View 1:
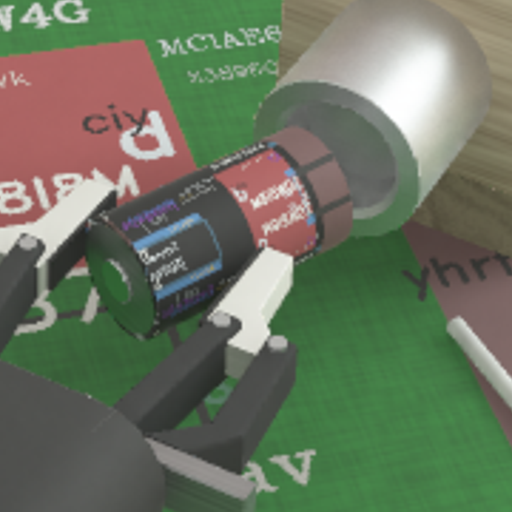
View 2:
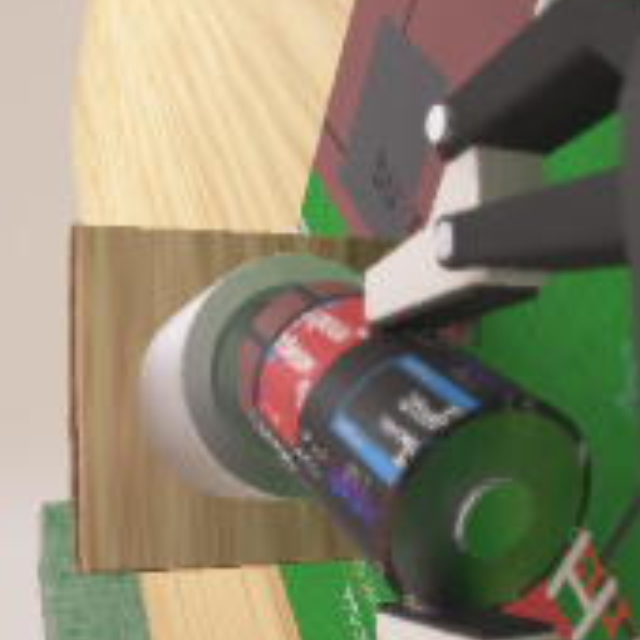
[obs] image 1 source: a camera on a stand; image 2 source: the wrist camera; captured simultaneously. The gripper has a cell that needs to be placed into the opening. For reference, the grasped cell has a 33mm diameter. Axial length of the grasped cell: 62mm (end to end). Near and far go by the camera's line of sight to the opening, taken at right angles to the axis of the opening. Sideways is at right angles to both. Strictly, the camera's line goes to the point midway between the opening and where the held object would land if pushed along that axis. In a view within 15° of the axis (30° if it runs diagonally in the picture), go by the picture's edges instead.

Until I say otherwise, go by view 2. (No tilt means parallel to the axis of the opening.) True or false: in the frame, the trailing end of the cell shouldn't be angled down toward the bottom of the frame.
True
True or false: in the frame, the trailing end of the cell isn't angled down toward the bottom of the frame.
False
